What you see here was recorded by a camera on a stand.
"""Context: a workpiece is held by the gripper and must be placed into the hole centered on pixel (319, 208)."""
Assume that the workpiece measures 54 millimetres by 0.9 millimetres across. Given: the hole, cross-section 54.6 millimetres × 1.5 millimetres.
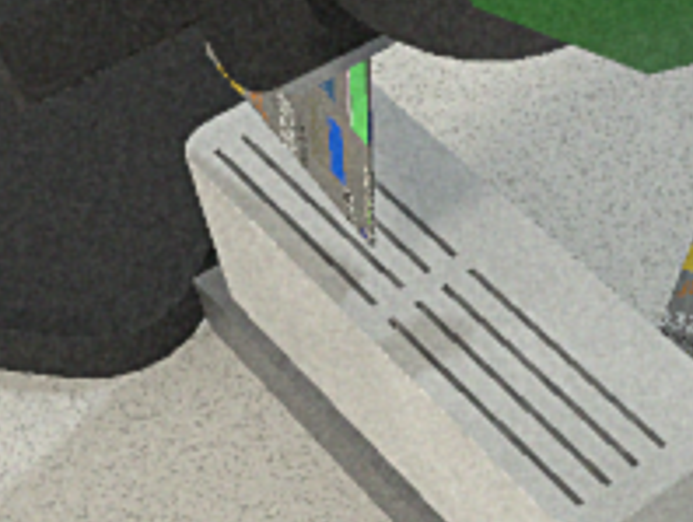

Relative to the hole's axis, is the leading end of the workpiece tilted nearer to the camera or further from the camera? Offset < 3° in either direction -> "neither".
further
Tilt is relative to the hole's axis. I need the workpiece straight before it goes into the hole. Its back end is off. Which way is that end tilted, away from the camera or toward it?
Toward the camera.
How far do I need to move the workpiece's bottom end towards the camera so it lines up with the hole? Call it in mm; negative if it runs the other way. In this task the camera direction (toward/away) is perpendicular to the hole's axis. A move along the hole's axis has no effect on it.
+5.8
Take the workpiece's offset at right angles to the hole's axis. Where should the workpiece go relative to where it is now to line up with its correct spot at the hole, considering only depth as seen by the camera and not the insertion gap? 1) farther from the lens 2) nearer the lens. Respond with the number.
2
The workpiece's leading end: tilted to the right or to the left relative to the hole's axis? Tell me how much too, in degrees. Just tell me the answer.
5° left
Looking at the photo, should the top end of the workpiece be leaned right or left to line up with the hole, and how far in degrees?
Left, 5°
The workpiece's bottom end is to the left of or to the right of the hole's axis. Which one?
left
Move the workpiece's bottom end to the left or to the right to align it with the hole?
right
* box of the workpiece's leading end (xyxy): [211, 57, 371, 244]
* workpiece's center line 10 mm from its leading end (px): (286, 114)
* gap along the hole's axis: 11.0 mm
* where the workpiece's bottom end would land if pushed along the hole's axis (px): (300, 191)
